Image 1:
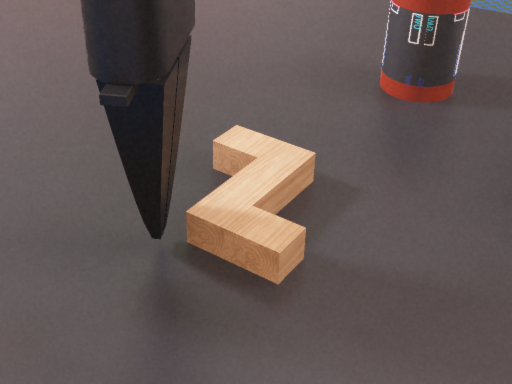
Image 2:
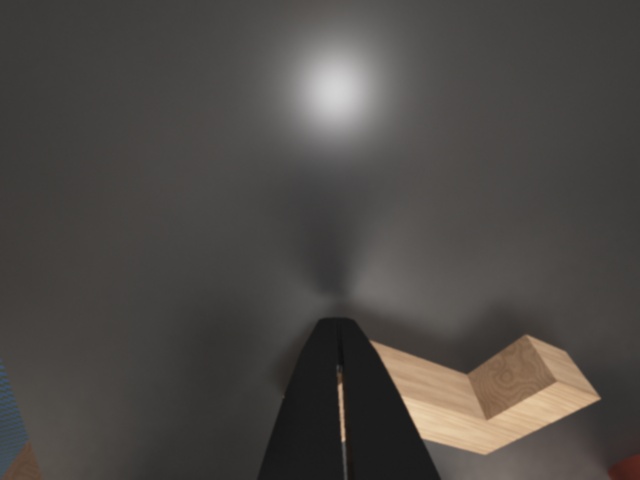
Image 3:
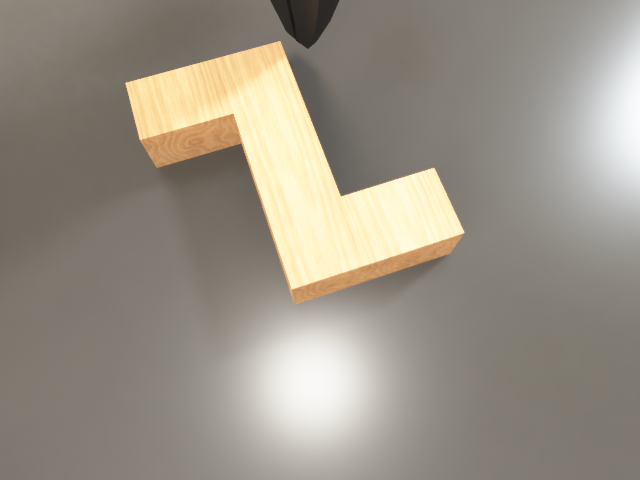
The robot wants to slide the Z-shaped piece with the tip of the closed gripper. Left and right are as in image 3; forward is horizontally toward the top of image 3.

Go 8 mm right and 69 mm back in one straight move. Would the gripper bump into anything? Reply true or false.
true
